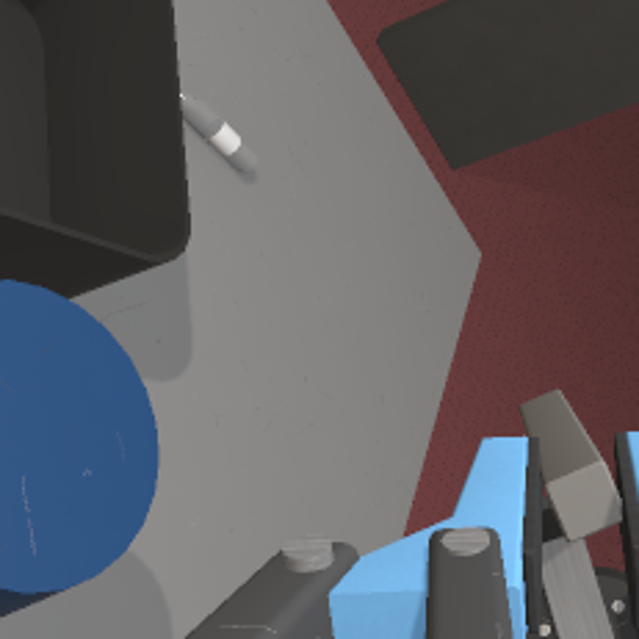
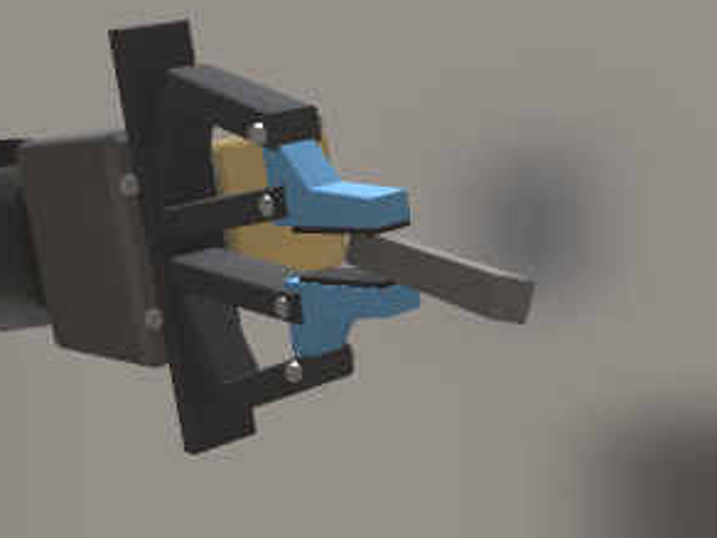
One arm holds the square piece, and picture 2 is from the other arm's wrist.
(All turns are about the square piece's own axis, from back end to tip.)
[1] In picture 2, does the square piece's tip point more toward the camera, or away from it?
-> toward

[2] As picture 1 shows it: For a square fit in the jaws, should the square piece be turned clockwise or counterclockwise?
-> clockwise

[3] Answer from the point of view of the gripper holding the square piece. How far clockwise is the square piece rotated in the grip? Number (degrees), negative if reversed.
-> -20
